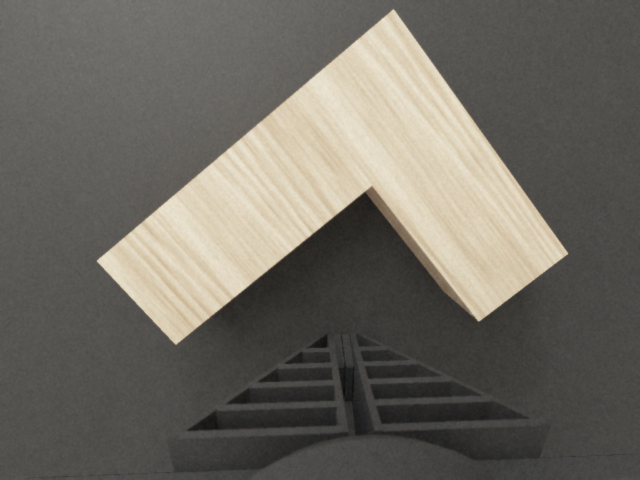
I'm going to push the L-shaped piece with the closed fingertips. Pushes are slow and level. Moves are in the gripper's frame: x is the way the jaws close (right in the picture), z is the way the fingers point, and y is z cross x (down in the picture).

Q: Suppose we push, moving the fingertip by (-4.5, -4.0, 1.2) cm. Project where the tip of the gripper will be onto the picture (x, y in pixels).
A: (186, 221)

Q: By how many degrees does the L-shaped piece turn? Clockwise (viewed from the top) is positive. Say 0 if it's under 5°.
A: 30

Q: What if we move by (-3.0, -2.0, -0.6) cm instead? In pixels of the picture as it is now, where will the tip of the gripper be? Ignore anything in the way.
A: (235, 312)

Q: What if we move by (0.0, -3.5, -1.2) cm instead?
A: (347, 274)

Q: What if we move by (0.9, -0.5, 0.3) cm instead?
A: (368, 331)
